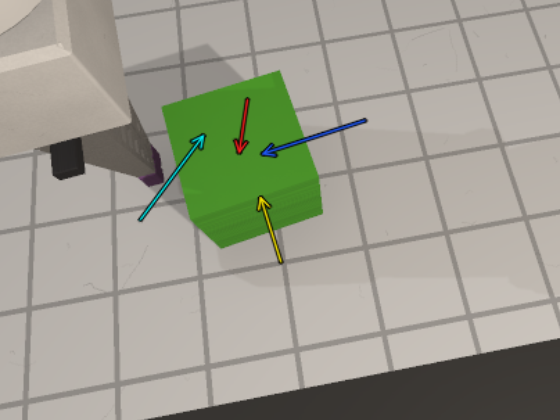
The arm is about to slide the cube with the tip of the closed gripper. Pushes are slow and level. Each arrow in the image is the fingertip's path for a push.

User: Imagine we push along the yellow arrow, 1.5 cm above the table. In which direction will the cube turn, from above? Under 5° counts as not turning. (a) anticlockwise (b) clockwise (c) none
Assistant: c

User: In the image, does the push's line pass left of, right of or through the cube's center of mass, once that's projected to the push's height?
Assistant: Through it

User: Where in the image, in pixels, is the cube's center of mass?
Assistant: (248, 164)

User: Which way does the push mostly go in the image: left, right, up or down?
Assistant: up

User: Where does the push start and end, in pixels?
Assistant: From (281, 262) to (260, 197)
